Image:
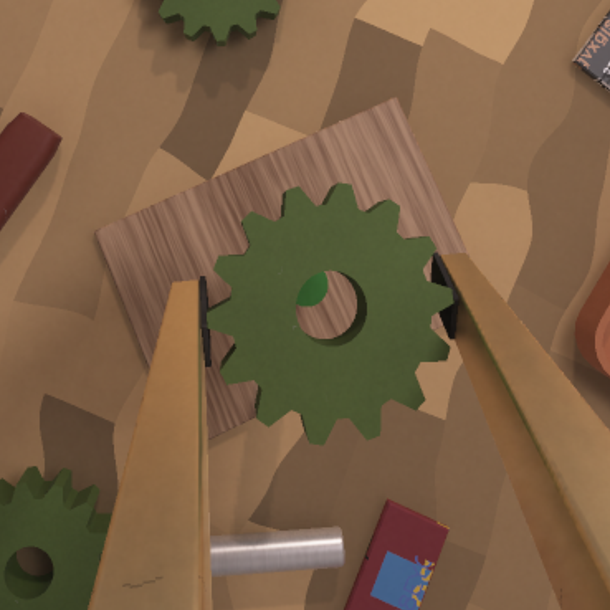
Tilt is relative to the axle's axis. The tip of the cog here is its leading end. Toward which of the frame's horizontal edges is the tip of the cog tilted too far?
Toward the bottom edge
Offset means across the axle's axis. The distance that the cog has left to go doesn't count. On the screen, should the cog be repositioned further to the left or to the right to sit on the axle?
It should be repositioned further to the left.
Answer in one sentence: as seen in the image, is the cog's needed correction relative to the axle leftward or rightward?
Its needed correction is leftward.
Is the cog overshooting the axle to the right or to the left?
right
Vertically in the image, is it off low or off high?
High
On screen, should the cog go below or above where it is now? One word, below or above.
below
